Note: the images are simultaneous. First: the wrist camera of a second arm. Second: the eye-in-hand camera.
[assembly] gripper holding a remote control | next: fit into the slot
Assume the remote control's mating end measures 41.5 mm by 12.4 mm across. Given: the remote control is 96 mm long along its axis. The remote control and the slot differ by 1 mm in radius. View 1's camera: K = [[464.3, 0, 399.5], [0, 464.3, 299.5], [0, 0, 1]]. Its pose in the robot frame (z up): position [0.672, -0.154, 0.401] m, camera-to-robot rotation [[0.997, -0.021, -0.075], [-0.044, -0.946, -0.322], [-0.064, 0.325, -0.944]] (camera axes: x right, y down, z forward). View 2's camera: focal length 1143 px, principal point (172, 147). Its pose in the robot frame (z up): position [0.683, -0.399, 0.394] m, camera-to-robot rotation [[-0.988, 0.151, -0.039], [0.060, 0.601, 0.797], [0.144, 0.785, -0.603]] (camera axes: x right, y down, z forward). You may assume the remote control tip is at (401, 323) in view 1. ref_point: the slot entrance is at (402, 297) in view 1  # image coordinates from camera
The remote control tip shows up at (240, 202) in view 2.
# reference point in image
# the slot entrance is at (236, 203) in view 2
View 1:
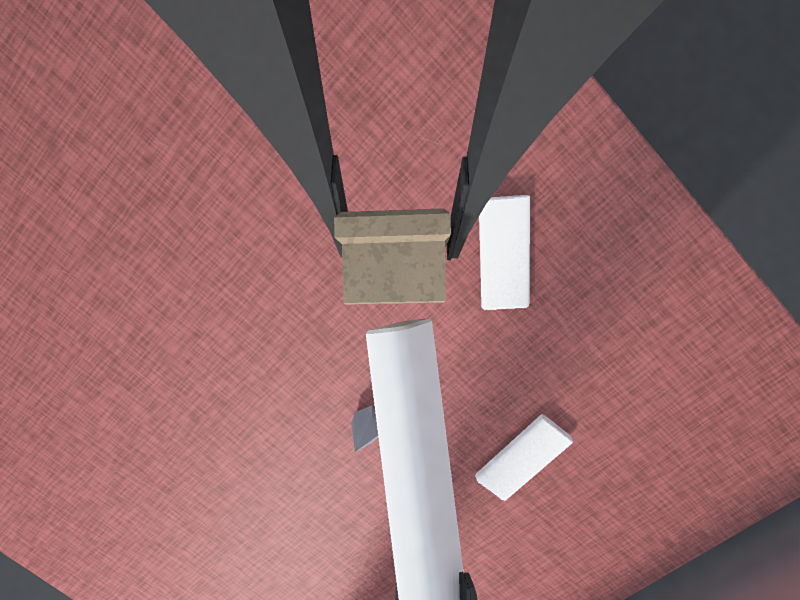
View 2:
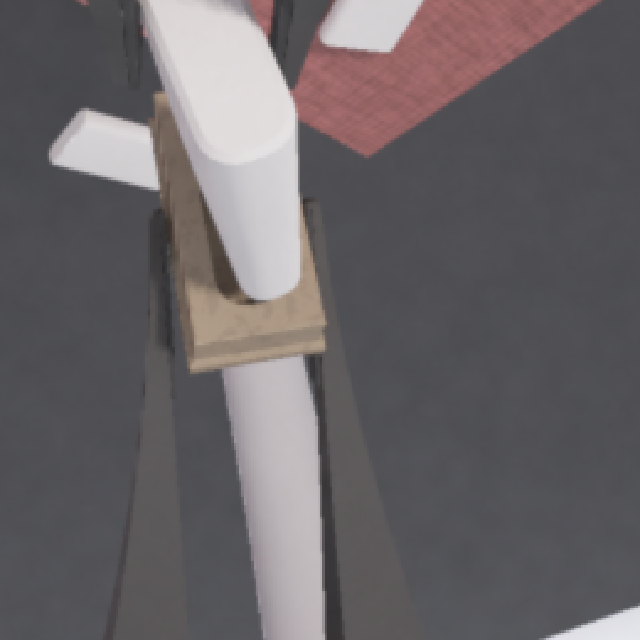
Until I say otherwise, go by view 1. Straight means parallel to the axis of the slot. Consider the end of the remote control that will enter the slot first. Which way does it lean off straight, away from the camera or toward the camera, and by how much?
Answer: Away from the camera, 3.7°
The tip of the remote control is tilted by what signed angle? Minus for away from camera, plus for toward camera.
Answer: -3.7°
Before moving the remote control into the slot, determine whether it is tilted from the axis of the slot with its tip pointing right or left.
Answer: Left
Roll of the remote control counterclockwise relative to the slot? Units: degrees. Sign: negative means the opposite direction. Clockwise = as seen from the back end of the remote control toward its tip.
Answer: 11.3
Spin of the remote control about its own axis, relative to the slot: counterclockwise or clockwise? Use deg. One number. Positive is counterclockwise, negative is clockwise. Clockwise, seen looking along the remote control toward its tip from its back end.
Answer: 11.3
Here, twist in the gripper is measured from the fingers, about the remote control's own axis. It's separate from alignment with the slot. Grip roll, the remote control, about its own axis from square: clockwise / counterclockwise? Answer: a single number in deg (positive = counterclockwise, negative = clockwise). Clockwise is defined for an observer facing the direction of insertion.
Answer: 22.6
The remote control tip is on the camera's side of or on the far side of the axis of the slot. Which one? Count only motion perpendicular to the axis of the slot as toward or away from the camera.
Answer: Camera's side
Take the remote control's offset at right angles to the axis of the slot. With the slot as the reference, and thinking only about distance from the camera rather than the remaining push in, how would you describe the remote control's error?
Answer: Closer to the camera than the target
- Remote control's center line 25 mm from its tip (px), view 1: (411, 402)
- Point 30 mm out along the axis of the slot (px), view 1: (404, 390)
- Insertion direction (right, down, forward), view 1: [-0.03, -1.00, -0.05]
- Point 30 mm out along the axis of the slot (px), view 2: (241, 151)
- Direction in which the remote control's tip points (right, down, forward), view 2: [0.11, 0.30, 0.95]
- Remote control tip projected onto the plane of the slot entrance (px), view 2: (238, 214)
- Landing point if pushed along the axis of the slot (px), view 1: (401, 298)
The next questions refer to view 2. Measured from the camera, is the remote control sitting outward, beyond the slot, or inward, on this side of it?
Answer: Inward
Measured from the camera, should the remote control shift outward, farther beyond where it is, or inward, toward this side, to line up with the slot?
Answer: Outward
